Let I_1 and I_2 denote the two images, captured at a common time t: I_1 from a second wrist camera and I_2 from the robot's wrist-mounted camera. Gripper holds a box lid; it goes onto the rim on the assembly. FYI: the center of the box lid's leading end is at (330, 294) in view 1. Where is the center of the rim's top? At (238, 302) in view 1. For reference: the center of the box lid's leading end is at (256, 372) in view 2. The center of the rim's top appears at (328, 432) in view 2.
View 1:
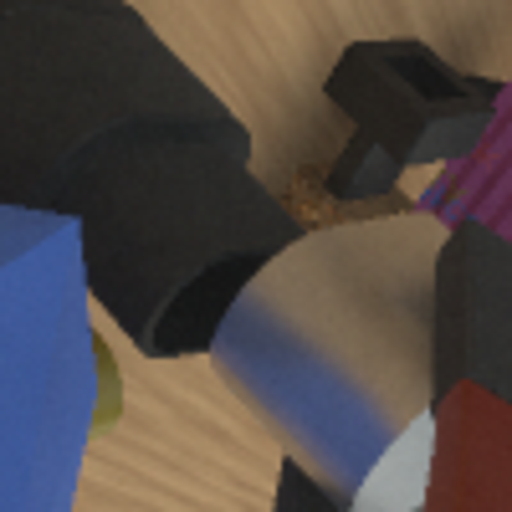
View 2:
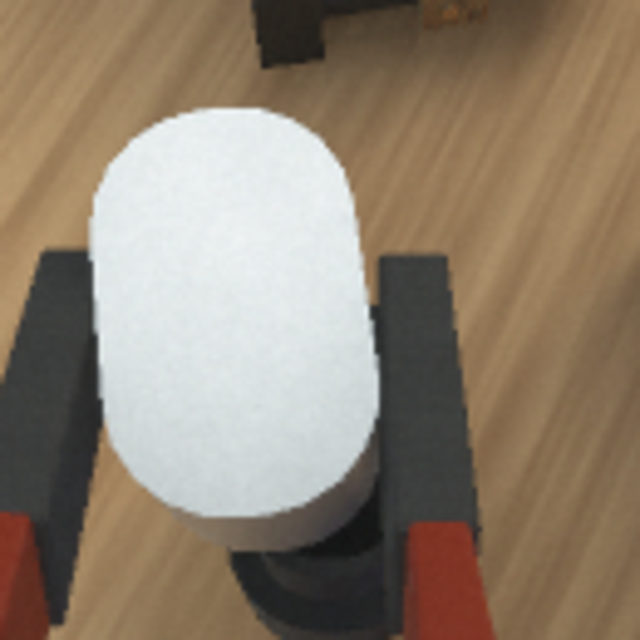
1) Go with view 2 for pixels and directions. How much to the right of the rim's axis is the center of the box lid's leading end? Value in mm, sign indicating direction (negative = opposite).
-7
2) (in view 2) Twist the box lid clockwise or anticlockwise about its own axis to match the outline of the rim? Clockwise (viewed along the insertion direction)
Clockwise
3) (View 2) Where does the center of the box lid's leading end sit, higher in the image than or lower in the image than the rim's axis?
Higher
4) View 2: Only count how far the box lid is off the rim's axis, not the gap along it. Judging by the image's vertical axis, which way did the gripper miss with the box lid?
Up
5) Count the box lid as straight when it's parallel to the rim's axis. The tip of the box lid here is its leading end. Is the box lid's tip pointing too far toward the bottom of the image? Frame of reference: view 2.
No
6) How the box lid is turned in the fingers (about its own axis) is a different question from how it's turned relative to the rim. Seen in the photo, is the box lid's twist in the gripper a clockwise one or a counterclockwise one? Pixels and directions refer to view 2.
It's a counterclockwise twist.
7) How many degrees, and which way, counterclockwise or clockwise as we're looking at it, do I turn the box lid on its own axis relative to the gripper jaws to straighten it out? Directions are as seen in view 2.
7 degrees clockwise
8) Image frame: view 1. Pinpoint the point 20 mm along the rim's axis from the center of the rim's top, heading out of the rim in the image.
(347, 418)
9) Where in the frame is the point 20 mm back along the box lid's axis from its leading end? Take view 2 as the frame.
(235, 318)
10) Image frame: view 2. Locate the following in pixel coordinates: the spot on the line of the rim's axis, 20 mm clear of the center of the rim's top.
(323, 382)
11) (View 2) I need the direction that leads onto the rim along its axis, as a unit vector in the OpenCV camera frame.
[0.01, 0.55, 0.84]
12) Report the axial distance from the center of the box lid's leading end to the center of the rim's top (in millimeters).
7 mm
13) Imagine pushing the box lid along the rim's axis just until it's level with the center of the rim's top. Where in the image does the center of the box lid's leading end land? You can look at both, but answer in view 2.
(260, 390)
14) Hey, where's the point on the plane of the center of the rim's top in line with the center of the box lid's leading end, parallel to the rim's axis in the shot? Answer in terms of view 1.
(292, 255)
